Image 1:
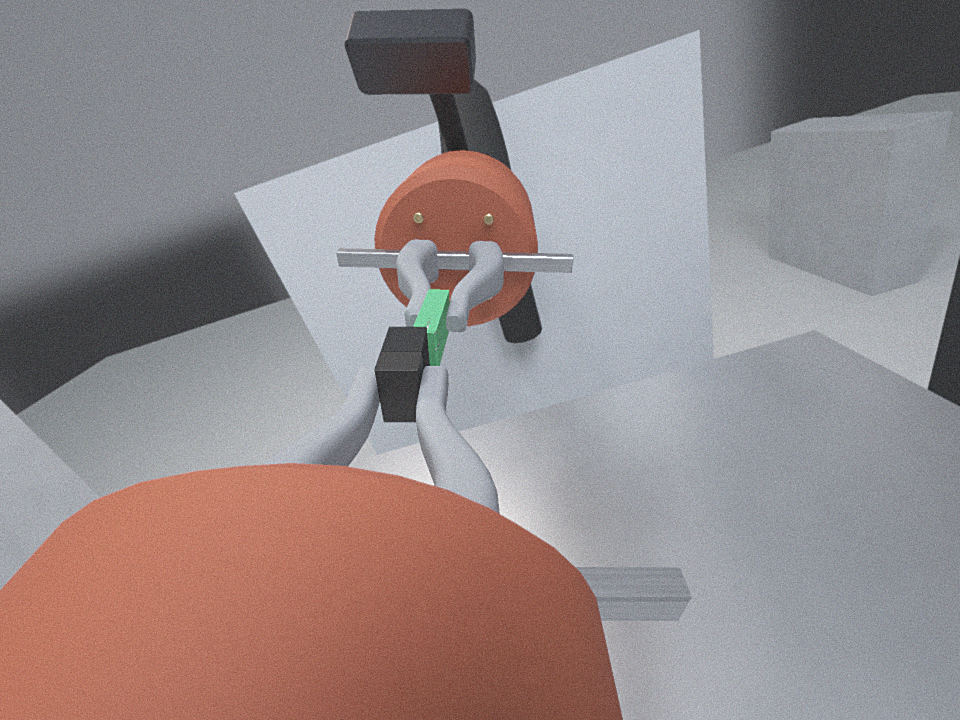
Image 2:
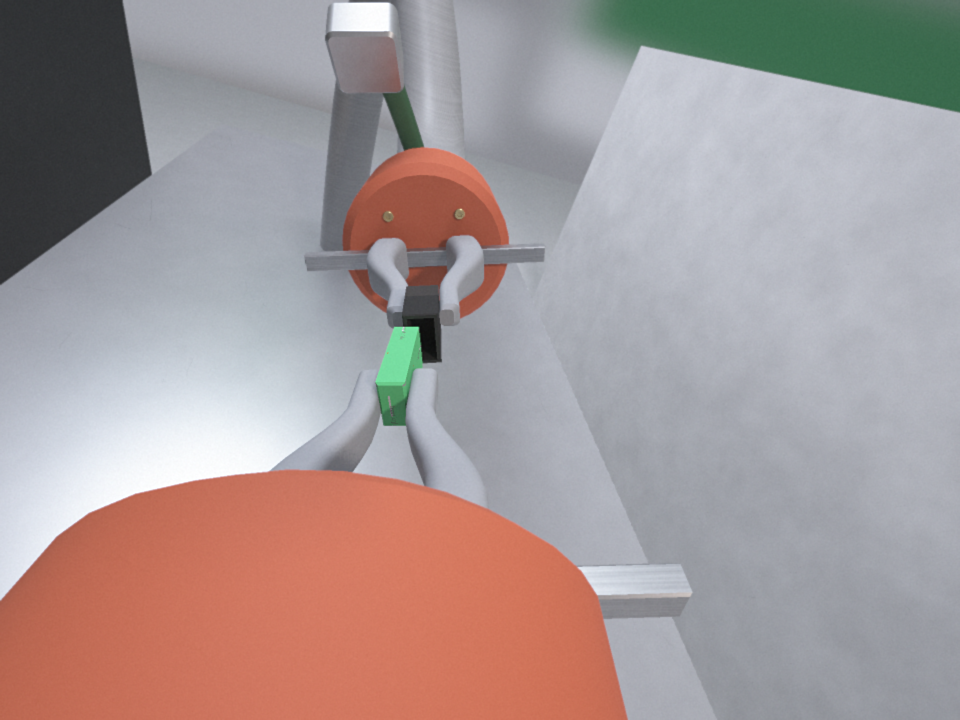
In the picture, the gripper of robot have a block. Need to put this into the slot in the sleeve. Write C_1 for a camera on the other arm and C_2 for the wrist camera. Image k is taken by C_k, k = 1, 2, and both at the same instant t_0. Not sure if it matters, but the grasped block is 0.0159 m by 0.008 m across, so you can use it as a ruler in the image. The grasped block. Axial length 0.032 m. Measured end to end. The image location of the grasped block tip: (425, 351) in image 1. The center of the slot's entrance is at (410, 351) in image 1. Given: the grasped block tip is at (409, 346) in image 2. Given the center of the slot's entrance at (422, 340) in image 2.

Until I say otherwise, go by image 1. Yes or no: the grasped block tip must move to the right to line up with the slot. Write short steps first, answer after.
Tip at (425, 351), slot at (410, 351)
Gap along the axis ≈ 1.9 mm
Pushed straight in, it lands at (424, 354)
Its miss has a component of 14.2 px to the right
Scale that way ≈ 3.02 px/mm
Offset = 14.2 / 3.02 = 4.7 mm
=> no
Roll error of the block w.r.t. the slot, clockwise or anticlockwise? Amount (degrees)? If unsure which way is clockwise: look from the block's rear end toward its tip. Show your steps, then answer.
Across its tip, its midline runs from (415, 350) to (435, 351)
Matched to the slot, that would run from (415, 350) to (435, 351)
So it's rolled about 0°
=> 0°
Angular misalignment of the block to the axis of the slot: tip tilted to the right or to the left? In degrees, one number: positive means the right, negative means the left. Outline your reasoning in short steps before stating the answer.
Tip at (425, 351)
30 mm back along its center line: (439, 309)
If it were straight, that would be at (433, 309)
The difference has a component of 5.9 px to the right
At about 2.54 px/mm, that's 5.9 / 2.54 = 2.3 mm
Its rear end leans asin(2.3 / 30) = 4° that way, so its tip points to the left
=> -4
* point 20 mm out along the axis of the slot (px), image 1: (418, 321)
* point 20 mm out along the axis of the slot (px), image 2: (420, 373)
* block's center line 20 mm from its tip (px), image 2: (400, 381)
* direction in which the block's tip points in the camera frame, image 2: [0.00, -0.55, 0.83]
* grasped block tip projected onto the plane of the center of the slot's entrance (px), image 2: (409, 343)
